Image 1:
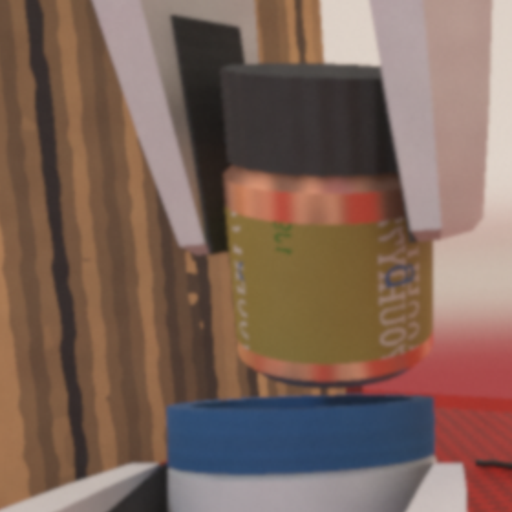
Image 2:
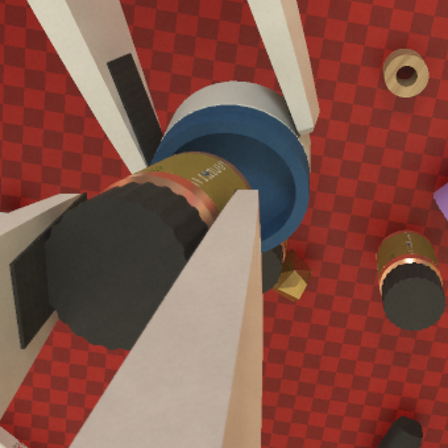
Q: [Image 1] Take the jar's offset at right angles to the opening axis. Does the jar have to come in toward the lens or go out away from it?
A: out

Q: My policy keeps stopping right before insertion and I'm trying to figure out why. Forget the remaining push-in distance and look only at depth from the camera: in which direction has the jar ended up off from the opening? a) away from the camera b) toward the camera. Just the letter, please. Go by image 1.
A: b

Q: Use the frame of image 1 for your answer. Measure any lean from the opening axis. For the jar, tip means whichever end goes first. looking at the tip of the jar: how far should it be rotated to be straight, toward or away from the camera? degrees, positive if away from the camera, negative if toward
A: -21°

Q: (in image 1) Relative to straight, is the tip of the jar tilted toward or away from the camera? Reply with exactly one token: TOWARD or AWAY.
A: AWAY

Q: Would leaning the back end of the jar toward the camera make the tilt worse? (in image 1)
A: Yes

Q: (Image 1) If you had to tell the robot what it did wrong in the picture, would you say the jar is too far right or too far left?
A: I'd say it's too far right.

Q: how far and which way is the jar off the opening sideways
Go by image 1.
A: 5.0 mm right

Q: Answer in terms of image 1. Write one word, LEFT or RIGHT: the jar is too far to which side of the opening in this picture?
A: RIGHT
